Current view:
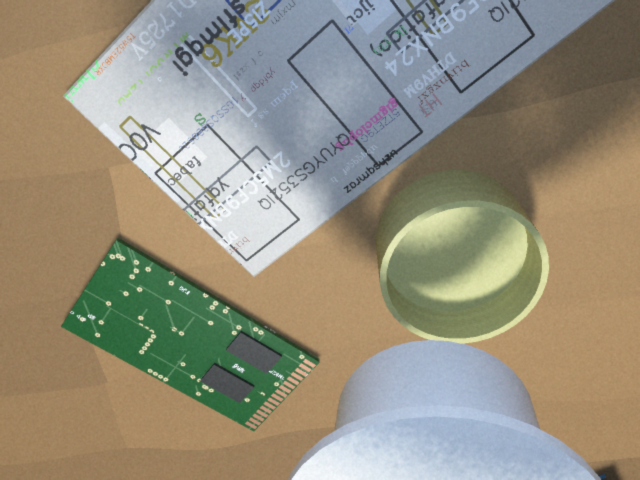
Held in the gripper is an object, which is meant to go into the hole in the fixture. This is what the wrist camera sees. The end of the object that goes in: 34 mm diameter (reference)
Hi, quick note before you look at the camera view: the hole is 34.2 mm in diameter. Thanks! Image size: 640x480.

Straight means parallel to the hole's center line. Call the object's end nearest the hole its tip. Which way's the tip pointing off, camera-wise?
Away from the camera.

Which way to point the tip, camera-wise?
Toward the camera.

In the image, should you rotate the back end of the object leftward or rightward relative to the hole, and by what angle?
Rightward, 4°

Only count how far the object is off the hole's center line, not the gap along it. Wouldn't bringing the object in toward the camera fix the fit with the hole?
Yes

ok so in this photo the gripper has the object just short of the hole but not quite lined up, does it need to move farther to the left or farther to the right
farther to the right

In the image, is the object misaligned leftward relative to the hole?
Yes
